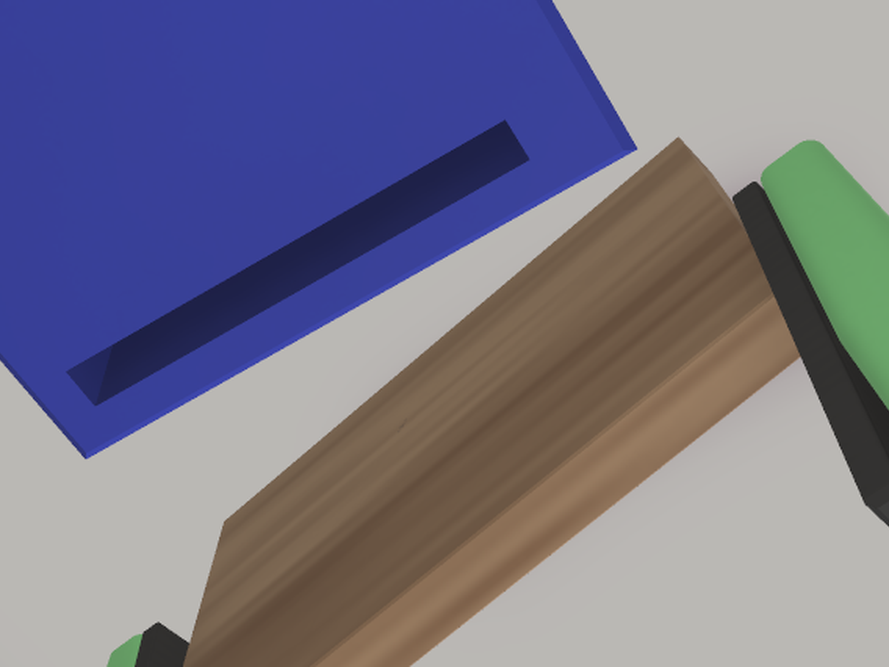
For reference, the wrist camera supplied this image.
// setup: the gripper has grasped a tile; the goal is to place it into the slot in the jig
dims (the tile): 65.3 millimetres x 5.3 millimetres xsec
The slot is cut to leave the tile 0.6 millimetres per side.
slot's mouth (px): (294, 267)
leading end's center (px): (458, 352)
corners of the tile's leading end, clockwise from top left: (224, 520), (678, 135), (711, 172), (257, 551)
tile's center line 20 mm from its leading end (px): (463, 452)
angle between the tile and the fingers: 12°
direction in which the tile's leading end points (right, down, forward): [0.01, -0.22, 0.97]
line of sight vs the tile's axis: 26°
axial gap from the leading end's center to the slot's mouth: 29.0 mm
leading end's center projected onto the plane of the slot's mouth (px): (434, 227)
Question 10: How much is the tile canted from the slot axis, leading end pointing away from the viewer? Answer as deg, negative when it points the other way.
+7
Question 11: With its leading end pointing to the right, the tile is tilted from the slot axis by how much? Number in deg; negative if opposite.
+5
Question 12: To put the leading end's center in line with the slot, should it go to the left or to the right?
left
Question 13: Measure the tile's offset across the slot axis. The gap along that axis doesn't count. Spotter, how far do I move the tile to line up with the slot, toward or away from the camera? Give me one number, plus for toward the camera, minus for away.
-4.0 mm
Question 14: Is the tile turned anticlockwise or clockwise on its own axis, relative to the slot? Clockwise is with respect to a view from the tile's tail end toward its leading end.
anticlockwise
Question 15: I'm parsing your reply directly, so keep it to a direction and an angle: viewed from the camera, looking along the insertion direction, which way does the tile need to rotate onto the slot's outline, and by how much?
clockwise 12°
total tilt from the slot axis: 8°
